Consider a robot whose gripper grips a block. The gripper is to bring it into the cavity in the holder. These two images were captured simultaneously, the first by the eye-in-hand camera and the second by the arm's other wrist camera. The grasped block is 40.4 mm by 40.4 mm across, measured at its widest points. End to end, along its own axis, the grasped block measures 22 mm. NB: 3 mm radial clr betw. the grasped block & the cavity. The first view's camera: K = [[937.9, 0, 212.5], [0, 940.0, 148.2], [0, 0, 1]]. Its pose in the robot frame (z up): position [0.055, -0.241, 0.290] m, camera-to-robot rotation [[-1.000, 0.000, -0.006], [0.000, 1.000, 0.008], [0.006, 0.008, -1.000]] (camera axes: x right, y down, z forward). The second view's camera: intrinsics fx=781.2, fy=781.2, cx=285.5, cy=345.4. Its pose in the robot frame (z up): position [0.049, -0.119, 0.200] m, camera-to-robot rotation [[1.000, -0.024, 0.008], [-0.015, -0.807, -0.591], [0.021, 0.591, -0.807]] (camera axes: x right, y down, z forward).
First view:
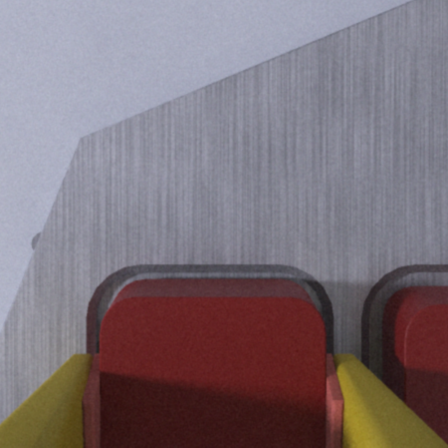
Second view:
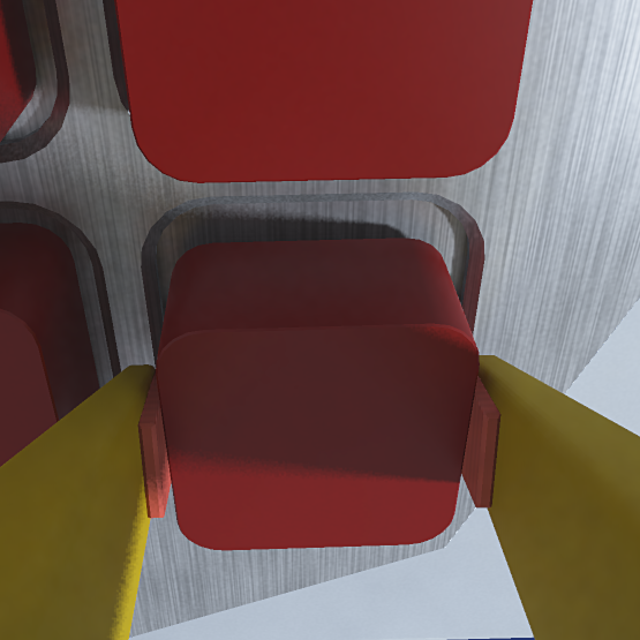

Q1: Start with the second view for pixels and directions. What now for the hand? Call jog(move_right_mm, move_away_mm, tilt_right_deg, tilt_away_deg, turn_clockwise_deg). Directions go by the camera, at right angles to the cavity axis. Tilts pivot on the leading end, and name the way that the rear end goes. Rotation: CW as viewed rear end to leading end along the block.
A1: jog(0.7, -2.0, 0, 0, 0)
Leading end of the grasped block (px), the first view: (213, 379)
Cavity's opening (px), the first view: (210, 388)
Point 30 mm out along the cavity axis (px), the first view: (210, 435)
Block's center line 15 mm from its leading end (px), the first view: (213, 399)
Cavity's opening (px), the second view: (312, 341)
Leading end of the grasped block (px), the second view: (308, 353)
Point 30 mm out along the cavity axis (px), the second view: (324, 482)
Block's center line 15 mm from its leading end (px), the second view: (314, 416)
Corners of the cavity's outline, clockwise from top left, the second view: (146, 210), (480, 203), (444, 446), (178, 453)
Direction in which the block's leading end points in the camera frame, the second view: [-0.03, -0.59, 0.81]
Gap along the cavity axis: 0.03 cm
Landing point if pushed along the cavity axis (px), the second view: (308, 352)
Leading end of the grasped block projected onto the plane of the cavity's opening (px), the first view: (213, 378)
